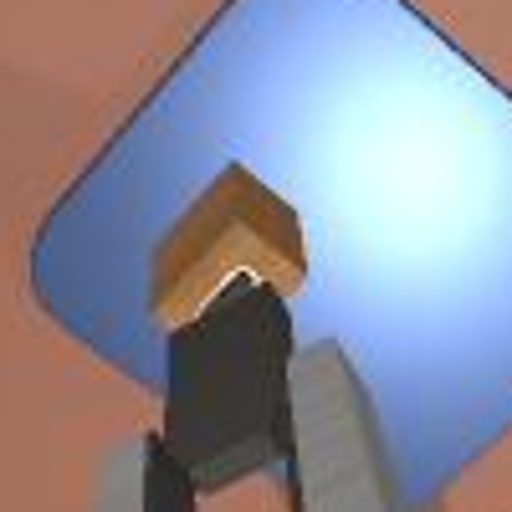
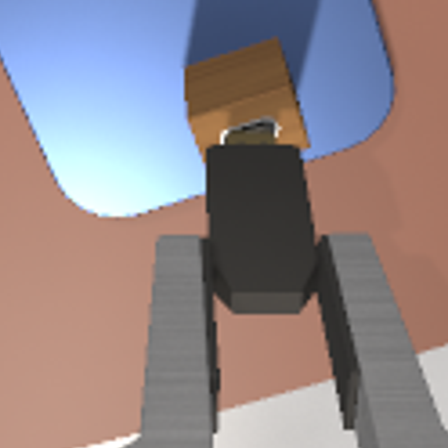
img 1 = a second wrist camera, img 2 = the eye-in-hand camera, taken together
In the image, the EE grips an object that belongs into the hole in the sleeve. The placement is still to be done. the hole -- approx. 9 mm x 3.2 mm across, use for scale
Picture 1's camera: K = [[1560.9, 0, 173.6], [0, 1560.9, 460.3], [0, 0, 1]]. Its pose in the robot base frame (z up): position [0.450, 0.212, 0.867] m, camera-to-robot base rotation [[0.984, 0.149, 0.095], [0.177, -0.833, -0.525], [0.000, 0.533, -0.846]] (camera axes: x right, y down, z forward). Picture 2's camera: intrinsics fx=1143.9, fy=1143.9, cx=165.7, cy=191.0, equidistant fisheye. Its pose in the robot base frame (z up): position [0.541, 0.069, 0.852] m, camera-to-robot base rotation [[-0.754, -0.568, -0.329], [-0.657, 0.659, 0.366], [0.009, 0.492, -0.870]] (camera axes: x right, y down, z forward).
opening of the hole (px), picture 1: (228, 298)
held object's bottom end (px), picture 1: (227, 303)
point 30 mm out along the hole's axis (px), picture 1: (235, 414)
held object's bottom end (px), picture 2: (250, 138)
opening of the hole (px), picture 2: (249, 134)
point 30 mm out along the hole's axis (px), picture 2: (264, 228)
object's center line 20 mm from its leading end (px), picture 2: (257, 205)
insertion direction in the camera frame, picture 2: [-0.01, -0.49, 0.87]
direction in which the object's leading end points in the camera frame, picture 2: [0.01, -0.54, 0.84]
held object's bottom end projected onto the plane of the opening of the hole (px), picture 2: (250, 134)
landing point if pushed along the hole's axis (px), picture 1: (227, 298)

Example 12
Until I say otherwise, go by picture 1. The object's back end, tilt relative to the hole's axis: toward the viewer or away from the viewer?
toward

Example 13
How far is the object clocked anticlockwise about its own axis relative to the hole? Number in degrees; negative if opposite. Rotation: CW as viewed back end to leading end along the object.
-19

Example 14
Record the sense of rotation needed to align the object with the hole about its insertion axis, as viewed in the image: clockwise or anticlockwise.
anticlockwise

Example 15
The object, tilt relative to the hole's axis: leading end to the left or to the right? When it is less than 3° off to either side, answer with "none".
none
